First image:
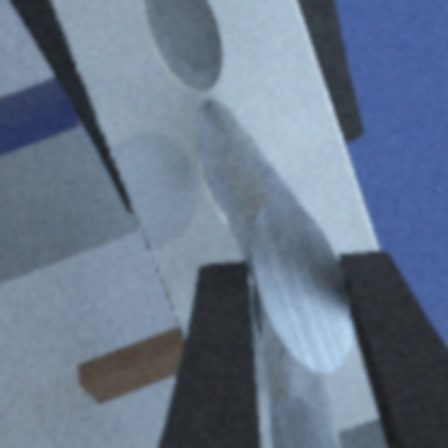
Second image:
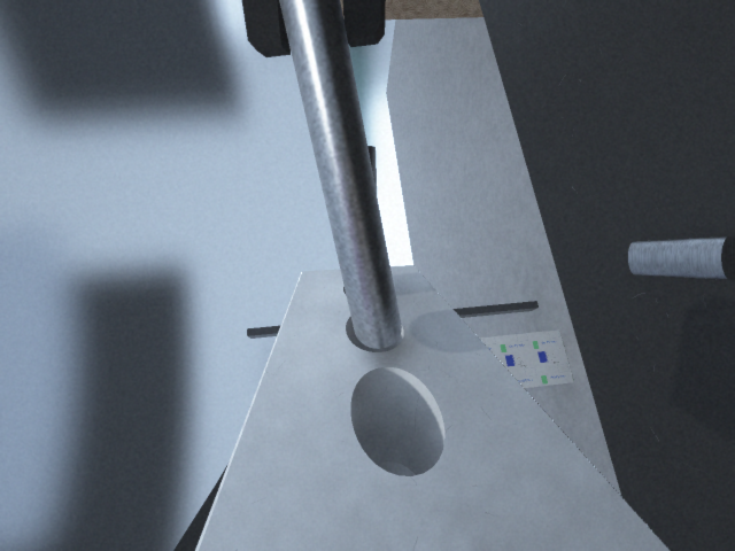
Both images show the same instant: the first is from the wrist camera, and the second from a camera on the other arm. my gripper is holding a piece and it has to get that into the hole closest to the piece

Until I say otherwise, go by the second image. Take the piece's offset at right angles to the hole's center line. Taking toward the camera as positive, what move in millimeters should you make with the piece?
-7.3 mm
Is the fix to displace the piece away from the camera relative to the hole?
Yes
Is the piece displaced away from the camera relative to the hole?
No
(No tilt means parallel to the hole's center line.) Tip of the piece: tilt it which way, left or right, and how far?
9° to the left
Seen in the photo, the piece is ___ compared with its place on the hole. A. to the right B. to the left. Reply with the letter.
A
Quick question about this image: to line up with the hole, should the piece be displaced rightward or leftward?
It should be displaced leftward.
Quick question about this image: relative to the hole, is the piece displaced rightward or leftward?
It's displaced rightward.
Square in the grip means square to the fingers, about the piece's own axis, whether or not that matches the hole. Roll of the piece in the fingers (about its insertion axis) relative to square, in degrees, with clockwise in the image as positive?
-16°
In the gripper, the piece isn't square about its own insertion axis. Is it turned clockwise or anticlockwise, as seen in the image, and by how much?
anticlockwise, 16°
